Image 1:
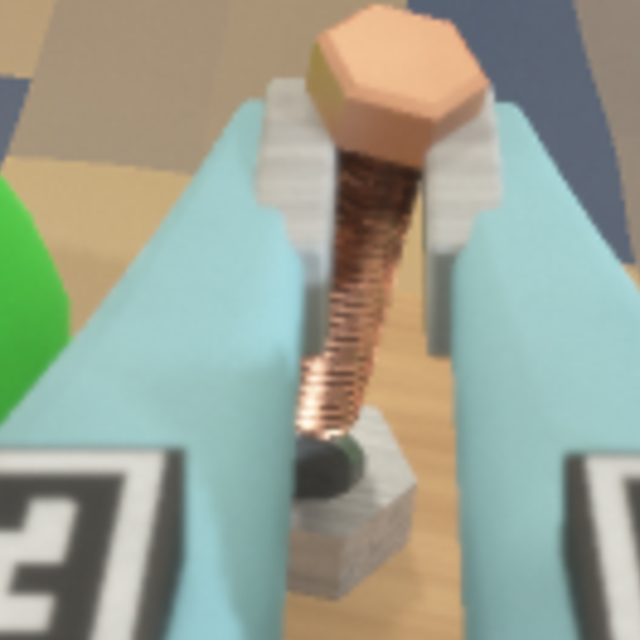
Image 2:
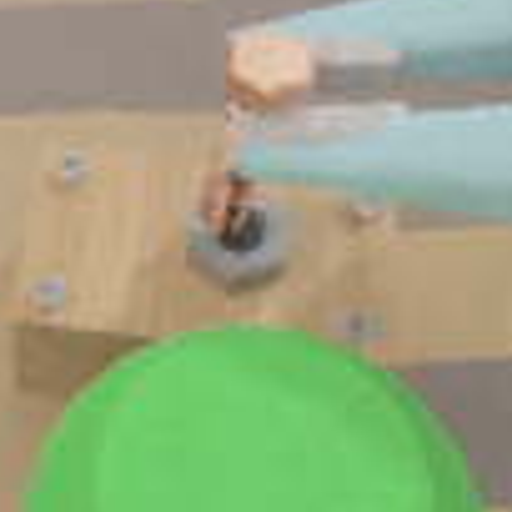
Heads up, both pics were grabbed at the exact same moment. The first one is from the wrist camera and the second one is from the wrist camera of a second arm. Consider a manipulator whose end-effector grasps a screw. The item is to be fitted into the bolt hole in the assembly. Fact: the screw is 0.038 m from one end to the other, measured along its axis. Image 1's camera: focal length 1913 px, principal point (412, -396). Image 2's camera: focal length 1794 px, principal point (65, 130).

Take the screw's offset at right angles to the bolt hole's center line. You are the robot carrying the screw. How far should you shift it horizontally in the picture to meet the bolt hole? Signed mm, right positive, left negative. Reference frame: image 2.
+3.2 mm
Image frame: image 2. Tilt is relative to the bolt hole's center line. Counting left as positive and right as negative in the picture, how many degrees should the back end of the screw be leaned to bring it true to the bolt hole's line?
7.4°
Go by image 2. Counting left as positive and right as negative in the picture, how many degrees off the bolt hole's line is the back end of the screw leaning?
-7.4°
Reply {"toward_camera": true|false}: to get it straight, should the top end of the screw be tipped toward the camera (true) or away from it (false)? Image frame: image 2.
{"toward_camera": true}
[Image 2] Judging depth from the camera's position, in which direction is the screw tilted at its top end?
Away from the camera's position
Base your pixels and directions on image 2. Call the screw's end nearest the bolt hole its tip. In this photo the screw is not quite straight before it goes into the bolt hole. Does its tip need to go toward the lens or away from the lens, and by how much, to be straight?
Away from the lens, 7.0°
